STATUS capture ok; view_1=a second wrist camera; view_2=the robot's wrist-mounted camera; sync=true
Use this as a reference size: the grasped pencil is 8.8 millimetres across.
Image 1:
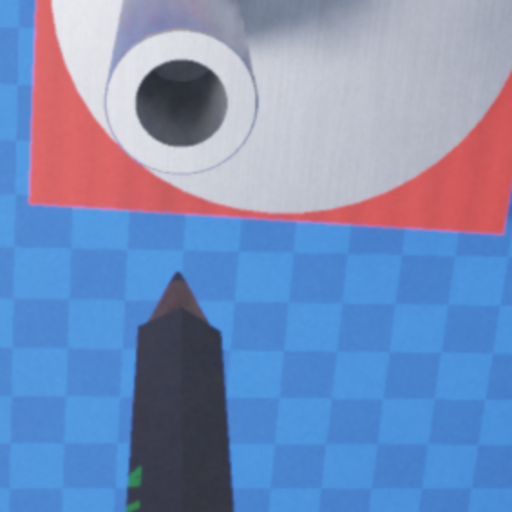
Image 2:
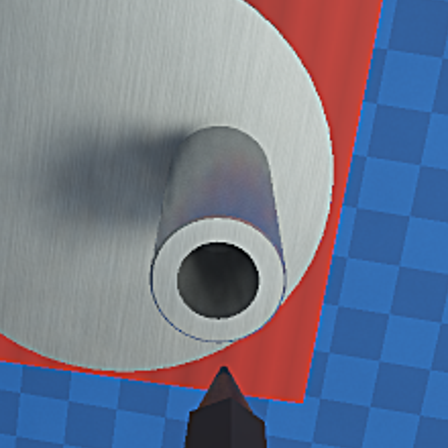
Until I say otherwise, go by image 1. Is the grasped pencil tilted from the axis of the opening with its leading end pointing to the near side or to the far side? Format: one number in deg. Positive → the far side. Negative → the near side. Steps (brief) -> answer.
If it were straight, the grasped pencil would be seen about 26° from end-on
It's seen about 26° from end-on
Its back end leans 26 - 26 = 0°
Answer: 0

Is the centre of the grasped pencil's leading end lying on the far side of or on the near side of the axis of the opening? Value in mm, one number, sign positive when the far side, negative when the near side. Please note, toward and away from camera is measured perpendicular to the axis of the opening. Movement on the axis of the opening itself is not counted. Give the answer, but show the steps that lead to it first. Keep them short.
Image 1: leading end at (177, 275), opening at (181, 103)
Image 2: leading end at (224, 369), opening at (218, 280)
Let g be the gap along the axis, d the offset away from image 1's camera, and s the offset to the right in image 1
s ≈ -0.5 mm
In image 1 it looks 17.6 mm out along the axis: 0.31 g + 0.95 d = 17.6
In image 2 it looks 10.0 mm out along the axis: 0.36 g - 0.93 d - 0.06 s = 10.0
Solving: g = 41.0 mm, d = 5.1 mm
Answer: +5.1
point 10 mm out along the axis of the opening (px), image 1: (181, 128)
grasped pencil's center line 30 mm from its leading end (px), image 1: (178, 443)
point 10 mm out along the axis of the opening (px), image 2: (217, 306)
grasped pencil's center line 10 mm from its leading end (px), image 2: (224, 410)
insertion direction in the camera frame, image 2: [0.00, -0.31, 0.95]
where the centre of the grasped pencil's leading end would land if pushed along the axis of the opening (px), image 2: (224, 249)
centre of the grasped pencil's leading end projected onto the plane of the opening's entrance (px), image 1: (177, 139)

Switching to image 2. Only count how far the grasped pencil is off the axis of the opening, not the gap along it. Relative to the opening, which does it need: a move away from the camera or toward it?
away

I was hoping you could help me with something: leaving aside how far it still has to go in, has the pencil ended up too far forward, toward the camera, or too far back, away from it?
forward
